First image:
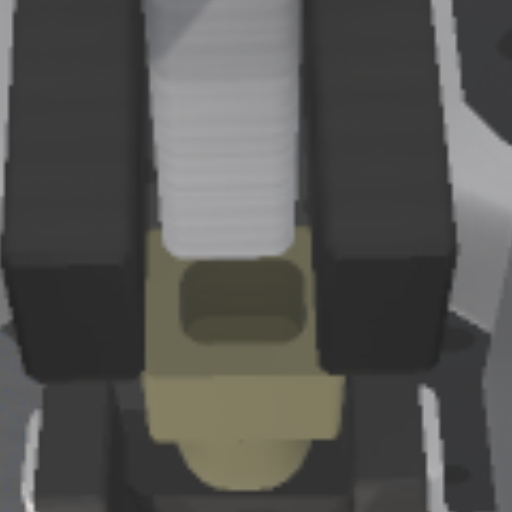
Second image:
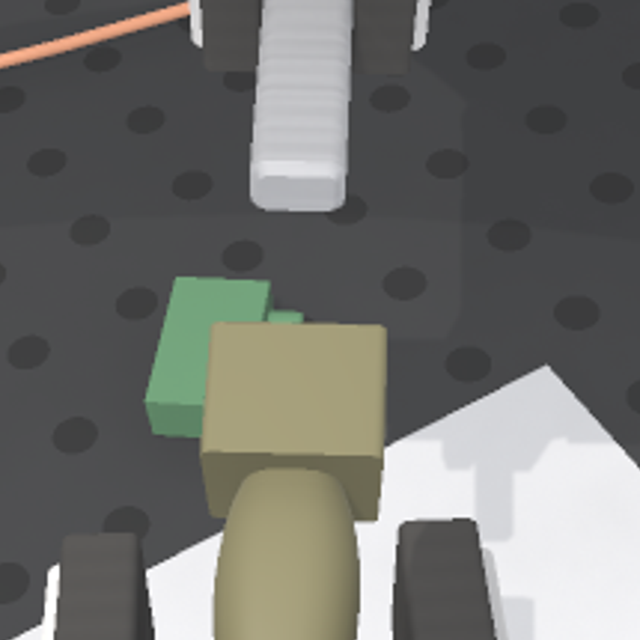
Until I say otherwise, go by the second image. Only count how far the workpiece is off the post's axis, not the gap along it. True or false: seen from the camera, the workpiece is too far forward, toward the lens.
False
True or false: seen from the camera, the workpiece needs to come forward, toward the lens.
True
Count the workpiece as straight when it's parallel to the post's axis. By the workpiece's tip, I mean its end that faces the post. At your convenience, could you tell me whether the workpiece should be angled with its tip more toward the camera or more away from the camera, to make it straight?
Away
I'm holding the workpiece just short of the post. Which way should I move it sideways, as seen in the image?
Left.
